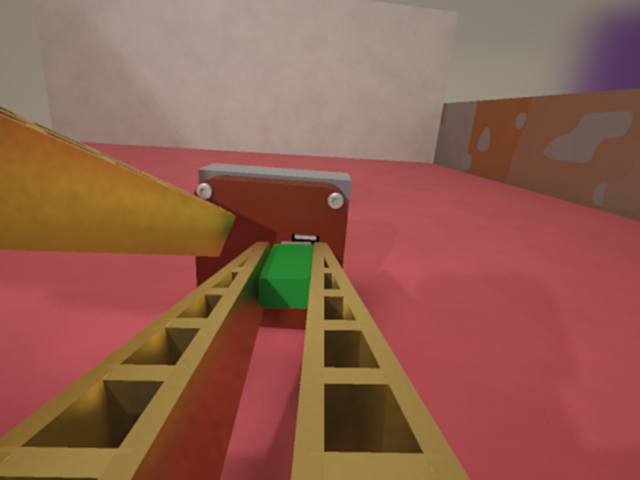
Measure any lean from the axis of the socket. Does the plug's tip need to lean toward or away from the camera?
It needs to lean toward the camera.

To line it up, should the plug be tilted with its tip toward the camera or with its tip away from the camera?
Tilt it 3.5° with its tip toward the camera.

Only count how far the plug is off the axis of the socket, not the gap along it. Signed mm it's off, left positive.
3.3 mm

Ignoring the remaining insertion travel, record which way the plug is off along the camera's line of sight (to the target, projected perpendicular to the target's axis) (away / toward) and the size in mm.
Toward, 1.2 mm

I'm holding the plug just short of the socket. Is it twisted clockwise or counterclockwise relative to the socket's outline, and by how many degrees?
Counterclockwise, 3.6 degrees.

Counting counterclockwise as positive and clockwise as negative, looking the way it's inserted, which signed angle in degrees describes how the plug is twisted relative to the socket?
3.6°

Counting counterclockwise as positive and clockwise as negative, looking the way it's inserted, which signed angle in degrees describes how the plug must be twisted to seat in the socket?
-3.6°
